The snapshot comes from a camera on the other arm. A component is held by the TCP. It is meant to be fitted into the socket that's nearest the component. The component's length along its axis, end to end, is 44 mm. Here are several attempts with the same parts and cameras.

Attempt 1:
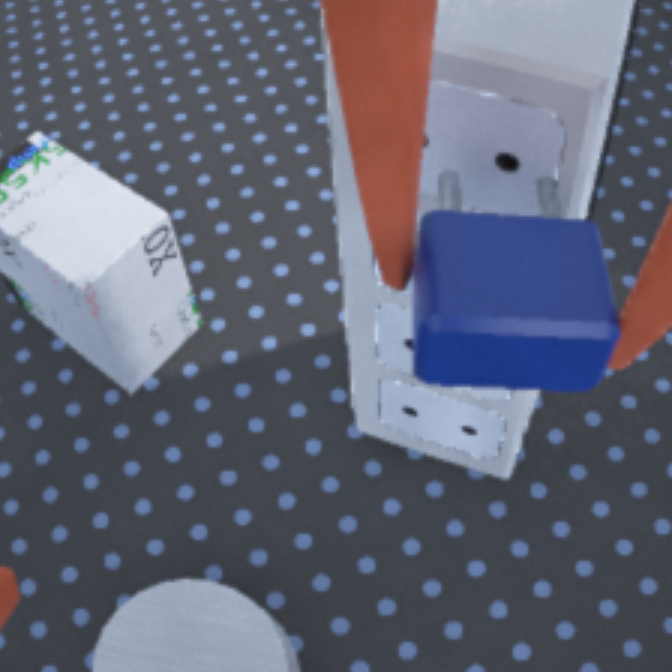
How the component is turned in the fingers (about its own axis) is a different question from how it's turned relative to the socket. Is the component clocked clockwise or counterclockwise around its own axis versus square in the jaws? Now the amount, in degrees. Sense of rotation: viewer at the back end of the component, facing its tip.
Counterclockwise, 1.5 degrees
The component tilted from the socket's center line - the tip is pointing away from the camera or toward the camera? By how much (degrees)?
Away, 10.0 degrees
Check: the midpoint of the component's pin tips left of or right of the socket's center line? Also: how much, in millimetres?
Right, 8.9 mm
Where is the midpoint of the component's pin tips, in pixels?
(497, 180)
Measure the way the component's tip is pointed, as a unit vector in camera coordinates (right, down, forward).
[0.01, -0.67, 0.74]
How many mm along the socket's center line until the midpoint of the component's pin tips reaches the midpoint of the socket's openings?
3.9 mm

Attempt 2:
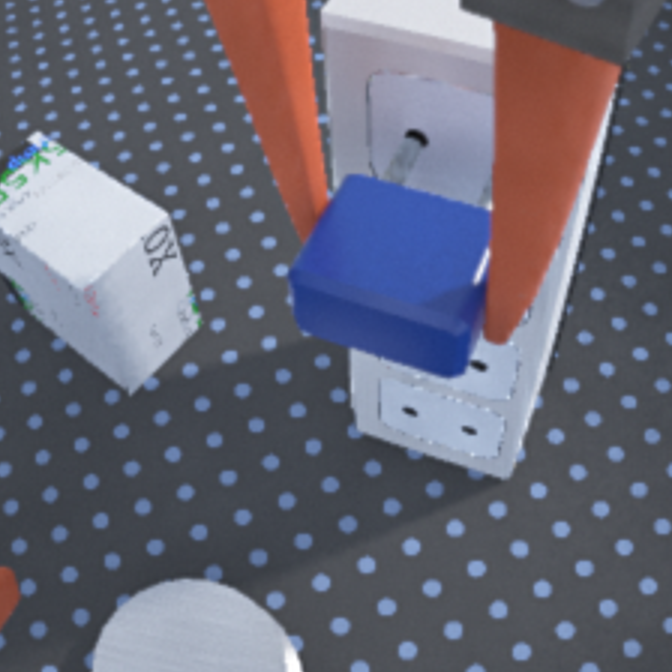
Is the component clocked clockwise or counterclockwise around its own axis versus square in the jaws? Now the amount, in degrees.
Clockwise, 0.9 degrees
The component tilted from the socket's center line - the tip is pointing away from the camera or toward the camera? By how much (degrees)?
0.0 degrees
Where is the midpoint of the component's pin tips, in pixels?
(457, 156)
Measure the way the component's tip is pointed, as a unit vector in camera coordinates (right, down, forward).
[0.35, -0.69, 0.63]
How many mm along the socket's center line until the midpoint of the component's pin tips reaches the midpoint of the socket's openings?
2.2 mm

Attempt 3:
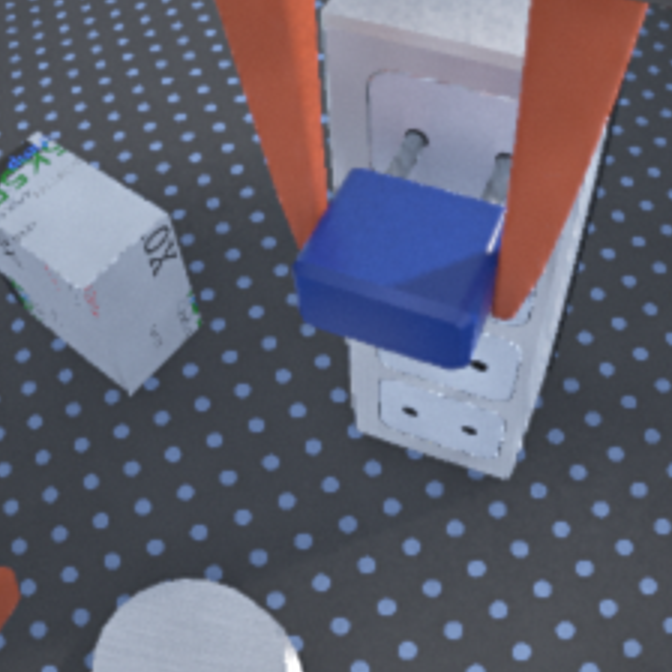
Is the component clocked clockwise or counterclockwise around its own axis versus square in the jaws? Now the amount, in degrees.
0.0 degrees
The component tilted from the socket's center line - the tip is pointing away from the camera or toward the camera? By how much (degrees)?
0.0 degrees
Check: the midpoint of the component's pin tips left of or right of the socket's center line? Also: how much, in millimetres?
0.0 mm
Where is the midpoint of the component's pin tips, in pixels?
(460, 151)
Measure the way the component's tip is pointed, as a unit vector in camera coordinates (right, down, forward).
[0.35, -0.69, 0.63]
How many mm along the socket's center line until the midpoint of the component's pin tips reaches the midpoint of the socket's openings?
0.3 mm

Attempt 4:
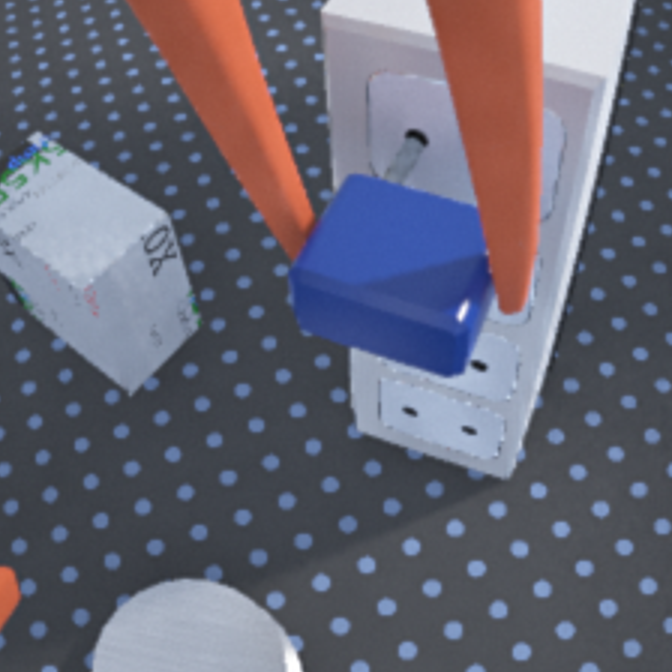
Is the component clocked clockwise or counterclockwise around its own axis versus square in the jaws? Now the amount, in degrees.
Clockwise, 13.4 degrees
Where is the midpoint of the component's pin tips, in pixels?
(458, 157)
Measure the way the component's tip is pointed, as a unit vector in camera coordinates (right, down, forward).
[0.36, -0.69, 0.63]
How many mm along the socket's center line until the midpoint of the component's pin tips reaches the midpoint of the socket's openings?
1.6 mm

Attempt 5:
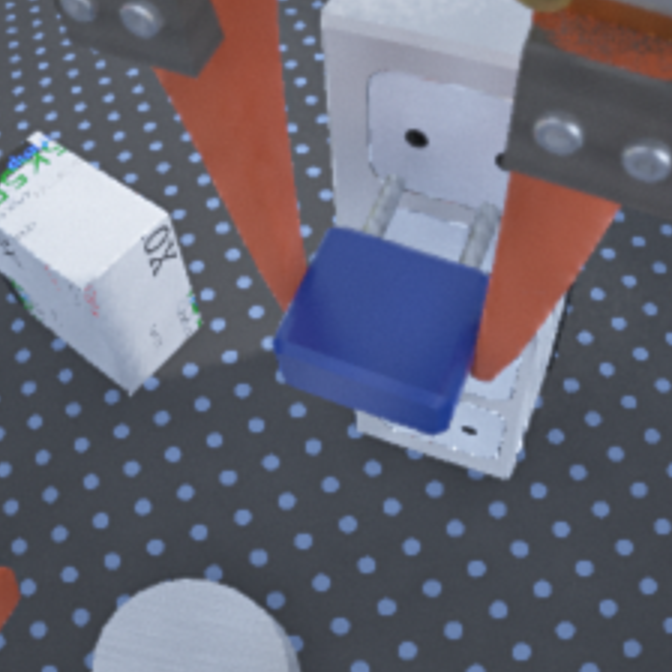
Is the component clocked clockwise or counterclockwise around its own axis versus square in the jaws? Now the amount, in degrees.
0.0 degrees
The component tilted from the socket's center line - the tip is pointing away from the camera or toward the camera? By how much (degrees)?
Toward, 7.6 degrees
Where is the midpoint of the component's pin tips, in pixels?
(443, 193)
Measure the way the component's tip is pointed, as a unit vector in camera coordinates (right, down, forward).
[0.35, -0.78, 0.52]
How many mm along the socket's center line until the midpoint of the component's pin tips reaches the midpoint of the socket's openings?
10.1 mm

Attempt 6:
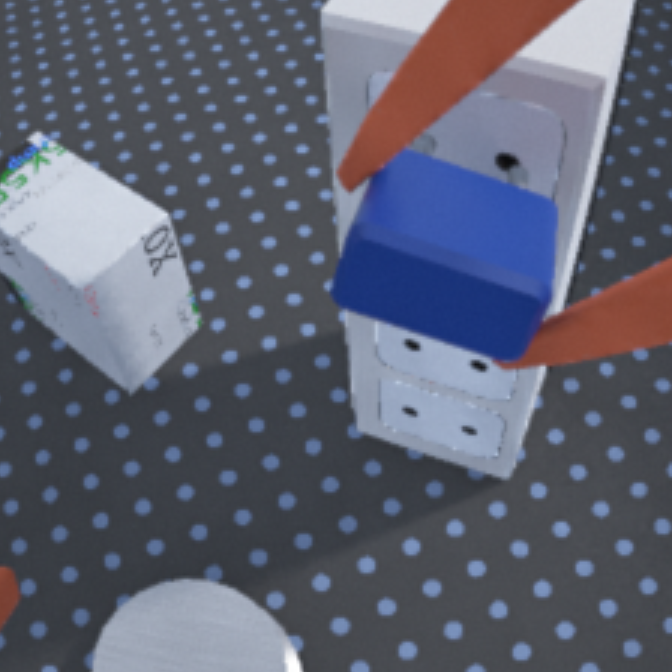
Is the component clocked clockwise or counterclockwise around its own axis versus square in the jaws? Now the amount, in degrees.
Counterclockwise, 27.8 degrees
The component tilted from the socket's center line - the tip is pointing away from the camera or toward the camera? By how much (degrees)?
Away, 16.2 degrees
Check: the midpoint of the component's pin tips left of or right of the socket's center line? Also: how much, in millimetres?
Right, 2.6 mm
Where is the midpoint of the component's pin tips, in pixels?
(472, 158)
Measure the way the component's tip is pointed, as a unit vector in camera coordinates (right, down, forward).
[0.19, -0.54, 0.82]
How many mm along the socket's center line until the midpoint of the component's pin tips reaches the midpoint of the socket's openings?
4.1 mm

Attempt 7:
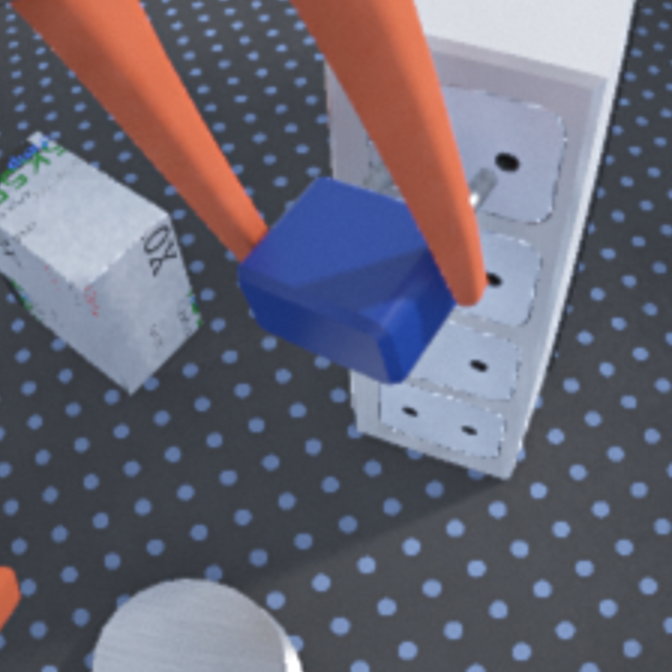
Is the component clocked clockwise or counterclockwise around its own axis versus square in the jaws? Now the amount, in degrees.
Clockwise, 14.3 degrees
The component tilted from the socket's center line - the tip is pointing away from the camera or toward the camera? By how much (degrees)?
Toward, 5.6 degrees
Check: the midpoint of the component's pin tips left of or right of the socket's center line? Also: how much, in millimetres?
Left, 1.8 mm
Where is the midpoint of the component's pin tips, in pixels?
(445, 162)
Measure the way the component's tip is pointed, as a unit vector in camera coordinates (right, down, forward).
[0.52, -0.66, 0.54]
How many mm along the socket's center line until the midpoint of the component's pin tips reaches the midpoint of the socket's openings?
6.3 mm

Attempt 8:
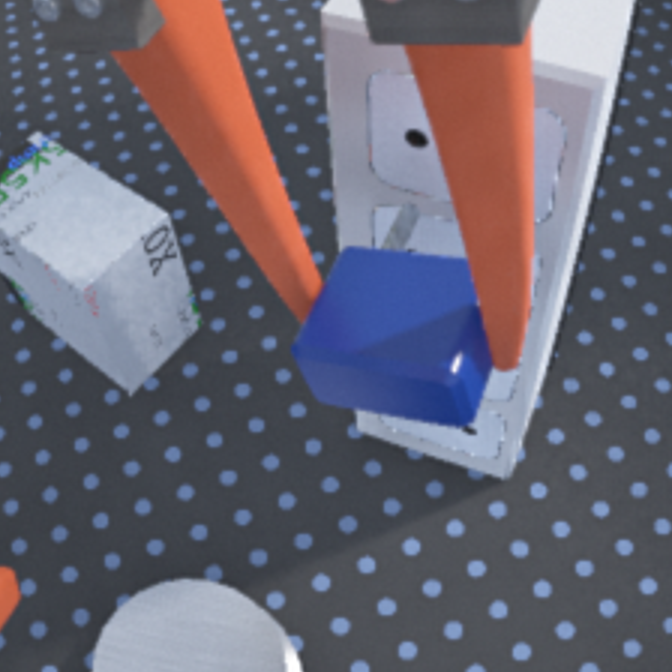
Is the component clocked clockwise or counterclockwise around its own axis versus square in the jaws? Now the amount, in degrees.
0.0 degrees
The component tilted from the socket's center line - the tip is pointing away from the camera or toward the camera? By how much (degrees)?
Away, 0.4 degrees
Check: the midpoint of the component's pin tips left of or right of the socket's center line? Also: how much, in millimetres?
Right, 4.1 mm
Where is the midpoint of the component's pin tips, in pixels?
(454, 212)
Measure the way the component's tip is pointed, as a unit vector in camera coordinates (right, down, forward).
[0.33, -0.70, 0.64]
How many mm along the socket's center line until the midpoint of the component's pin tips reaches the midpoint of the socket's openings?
7.0 mm
